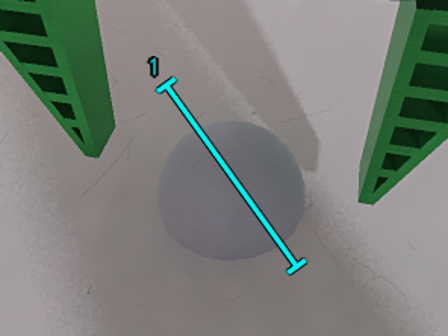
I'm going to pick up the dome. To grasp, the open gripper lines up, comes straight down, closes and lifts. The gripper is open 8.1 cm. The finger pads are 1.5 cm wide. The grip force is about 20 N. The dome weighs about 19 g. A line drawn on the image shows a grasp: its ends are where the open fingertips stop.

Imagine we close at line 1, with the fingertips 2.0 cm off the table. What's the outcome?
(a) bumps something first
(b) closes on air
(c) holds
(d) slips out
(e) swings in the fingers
d
